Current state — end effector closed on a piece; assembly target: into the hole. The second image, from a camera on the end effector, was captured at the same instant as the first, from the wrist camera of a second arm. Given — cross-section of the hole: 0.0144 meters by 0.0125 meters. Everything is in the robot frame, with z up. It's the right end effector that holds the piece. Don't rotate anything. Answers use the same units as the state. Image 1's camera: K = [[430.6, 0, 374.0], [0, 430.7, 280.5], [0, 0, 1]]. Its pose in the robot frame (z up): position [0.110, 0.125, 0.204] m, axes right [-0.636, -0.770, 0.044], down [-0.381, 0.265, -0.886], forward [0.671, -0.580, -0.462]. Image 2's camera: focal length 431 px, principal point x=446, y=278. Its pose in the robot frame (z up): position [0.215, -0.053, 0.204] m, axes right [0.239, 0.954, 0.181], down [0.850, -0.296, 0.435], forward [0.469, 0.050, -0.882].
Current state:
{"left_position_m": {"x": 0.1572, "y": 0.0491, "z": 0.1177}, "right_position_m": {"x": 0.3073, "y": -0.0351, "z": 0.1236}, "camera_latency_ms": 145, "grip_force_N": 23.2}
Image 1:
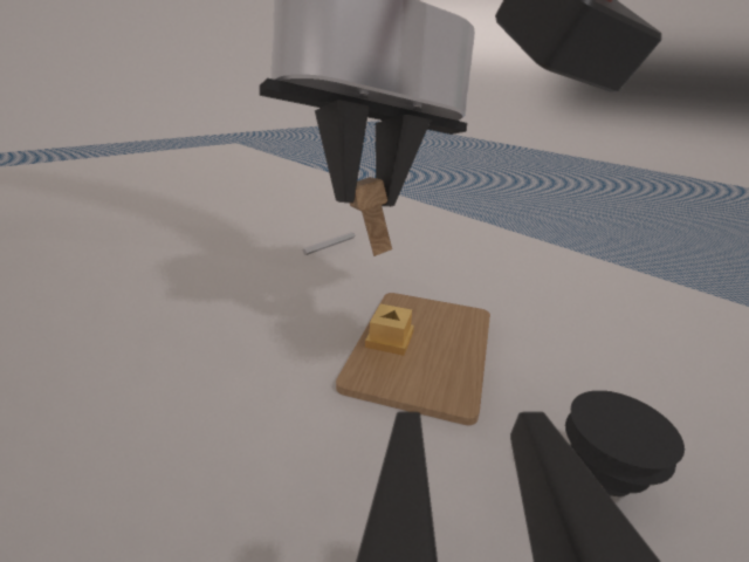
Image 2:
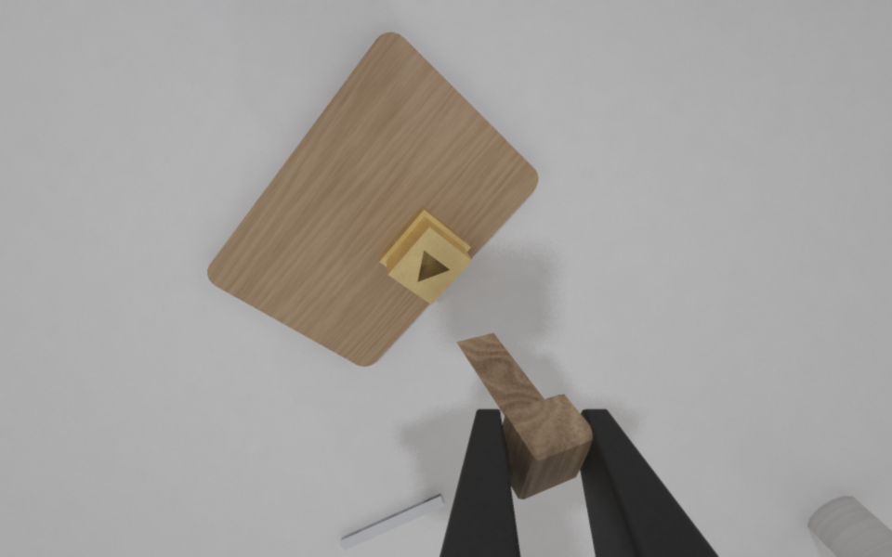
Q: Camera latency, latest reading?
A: 145 ms

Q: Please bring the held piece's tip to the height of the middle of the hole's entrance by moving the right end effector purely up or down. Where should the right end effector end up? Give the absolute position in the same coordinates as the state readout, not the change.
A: {"x": 0.3073, "y": -0.0351, "z": 0.0777}
